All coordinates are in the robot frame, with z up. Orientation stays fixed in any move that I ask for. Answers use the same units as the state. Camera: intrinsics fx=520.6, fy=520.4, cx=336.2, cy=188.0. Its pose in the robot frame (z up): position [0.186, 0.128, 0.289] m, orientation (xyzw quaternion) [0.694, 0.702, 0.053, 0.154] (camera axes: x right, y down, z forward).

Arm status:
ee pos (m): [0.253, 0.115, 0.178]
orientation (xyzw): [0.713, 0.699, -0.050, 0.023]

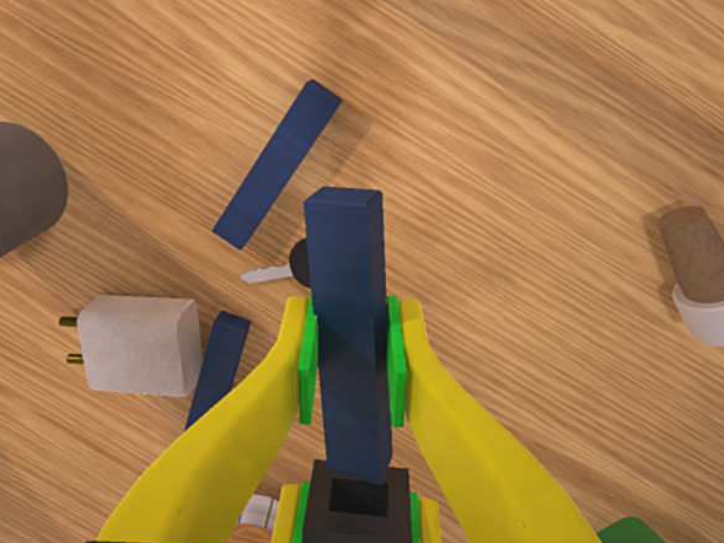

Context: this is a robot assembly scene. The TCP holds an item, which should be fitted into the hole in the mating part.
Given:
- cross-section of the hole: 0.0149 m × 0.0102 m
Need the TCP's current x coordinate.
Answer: 0.253 m

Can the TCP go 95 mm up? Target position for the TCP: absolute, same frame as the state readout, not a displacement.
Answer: [0.253, 0.115, 0.273]
